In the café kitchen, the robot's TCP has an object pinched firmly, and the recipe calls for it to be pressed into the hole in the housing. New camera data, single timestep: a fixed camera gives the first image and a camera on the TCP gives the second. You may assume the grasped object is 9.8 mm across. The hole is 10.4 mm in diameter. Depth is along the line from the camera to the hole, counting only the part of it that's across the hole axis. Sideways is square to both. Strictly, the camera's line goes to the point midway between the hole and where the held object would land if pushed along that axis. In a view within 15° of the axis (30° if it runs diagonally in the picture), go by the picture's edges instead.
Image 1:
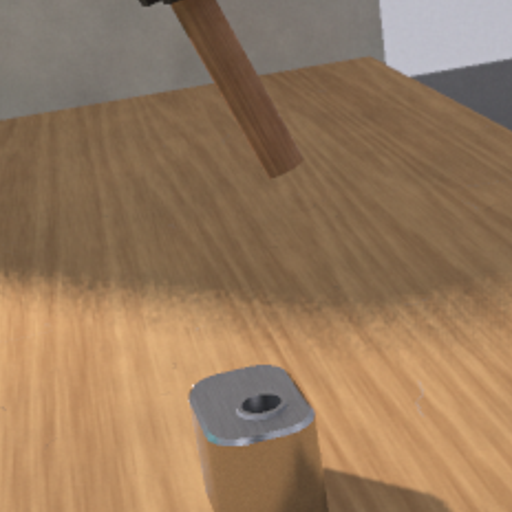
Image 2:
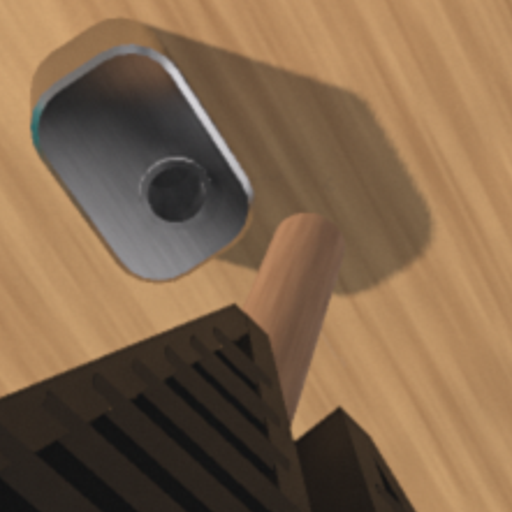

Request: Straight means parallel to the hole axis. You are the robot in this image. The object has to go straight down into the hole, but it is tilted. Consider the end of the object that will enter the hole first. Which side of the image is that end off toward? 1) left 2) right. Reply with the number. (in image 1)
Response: 2

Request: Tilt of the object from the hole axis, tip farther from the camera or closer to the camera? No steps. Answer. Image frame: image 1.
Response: closer

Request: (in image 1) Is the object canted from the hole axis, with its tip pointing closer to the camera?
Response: yes

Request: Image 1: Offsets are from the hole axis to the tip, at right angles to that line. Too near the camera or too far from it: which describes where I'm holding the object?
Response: Too far from it.

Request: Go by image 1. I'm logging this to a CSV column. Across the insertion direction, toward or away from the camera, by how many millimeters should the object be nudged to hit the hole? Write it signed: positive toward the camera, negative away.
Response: 4.9
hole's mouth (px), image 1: (261, 403)
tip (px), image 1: (285, 167)
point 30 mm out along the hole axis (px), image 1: (244, 296)
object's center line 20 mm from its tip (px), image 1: (245, 96)
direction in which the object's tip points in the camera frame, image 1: [0.48, 0.82, 0.32]
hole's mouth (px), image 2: (176, 195)
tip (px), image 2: (308, 246)
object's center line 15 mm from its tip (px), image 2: (290, 295)
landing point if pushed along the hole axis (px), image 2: (242, 139)
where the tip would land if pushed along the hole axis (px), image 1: (316, 386)
